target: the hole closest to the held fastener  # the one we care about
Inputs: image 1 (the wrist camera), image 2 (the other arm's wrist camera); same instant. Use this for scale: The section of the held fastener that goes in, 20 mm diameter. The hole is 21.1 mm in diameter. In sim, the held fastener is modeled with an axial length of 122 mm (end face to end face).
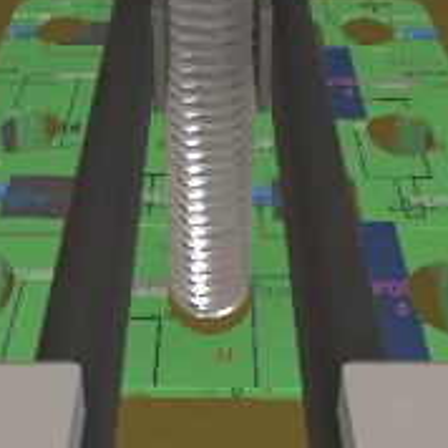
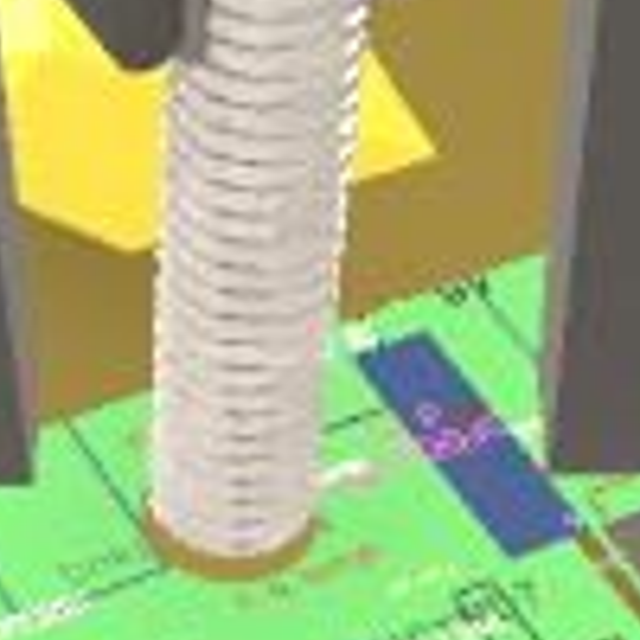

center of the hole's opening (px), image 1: (209, 291)
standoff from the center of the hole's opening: 3 mm
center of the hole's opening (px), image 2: (229, 514)
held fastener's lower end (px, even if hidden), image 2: (231, 497)
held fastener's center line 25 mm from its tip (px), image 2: (243, 344)
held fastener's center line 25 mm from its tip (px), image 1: (209, 204)

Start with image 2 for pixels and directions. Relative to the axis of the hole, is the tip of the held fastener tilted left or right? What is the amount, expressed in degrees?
0 degrees
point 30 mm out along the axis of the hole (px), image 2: (244, 330)
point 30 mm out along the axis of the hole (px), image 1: (209, 199)
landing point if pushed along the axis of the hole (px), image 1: (210, 291)
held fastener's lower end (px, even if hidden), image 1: (210, 281)
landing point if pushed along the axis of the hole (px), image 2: (230, 515)

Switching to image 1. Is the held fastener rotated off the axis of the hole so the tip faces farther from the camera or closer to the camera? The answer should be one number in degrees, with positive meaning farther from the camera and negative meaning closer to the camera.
0
